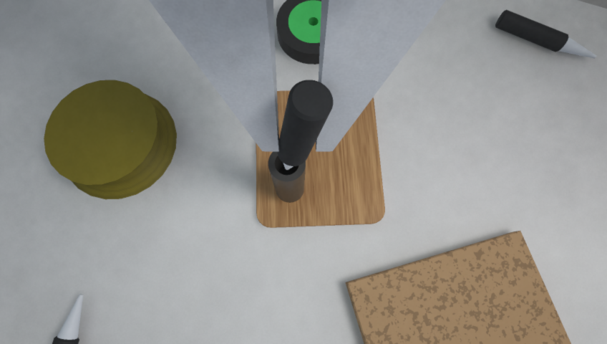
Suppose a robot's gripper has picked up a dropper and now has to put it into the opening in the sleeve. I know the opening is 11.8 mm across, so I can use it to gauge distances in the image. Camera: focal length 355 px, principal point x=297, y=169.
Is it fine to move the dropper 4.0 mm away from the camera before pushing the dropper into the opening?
No. Swing the dropper's tail end 7.4 degrees left, pivoting on its tip. Then make that move, and slide it straight in.
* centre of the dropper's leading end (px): x=287, y=167
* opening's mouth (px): x=286, y=163
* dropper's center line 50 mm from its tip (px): x=302, y=125
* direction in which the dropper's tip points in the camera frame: [-0.12, 0.27, 0.95]
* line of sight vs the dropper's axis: 17.1 degrees
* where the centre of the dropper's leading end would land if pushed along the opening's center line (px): x=287, y=171
